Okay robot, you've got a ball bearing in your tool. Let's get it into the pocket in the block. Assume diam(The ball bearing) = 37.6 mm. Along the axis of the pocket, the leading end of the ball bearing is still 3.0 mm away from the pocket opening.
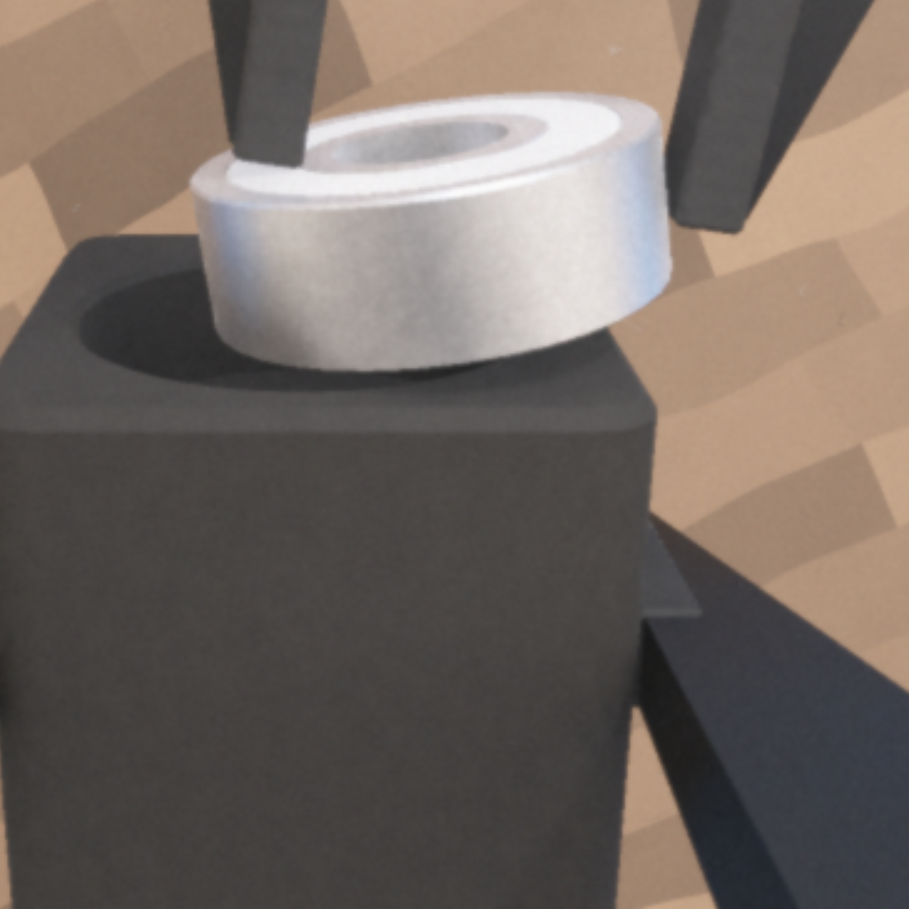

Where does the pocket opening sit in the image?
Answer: [303, 310]
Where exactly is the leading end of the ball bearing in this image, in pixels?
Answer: [438, 287]
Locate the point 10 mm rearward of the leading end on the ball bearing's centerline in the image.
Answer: [423, 170]
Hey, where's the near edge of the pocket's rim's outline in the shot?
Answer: [290, 388]
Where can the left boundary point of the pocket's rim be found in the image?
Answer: [81, 307]
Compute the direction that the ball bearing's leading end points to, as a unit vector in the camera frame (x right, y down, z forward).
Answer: [0.15, 0.93, 0.32]
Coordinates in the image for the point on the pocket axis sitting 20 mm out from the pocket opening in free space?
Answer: [302, 75]
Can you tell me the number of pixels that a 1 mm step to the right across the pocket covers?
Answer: 11.6
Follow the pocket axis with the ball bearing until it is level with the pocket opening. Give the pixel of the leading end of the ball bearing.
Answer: [437, 321]
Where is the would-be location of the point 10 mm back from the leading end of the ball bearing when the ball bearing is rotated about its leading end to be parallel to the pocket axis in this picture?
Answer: [442, 168]
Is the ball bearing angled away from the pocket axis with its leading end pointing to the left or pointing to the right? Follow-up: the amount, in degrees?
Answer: 9 degrees right
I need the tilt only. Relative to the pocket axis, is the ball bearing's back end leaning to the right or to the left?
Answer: left
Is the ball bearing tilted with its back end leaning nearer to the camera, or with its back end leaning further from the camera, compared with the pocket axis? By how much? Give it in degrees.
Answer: 0 degrees
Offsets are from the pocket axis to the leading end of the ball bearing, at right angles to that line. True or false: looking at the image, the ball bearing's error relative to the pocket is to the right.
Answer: True
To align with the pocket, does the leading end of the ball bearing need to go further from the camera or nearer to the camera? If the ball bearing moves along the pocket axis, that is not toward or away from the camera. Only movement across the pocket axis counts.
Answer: further
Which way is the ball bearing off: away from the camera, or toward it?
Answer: toward
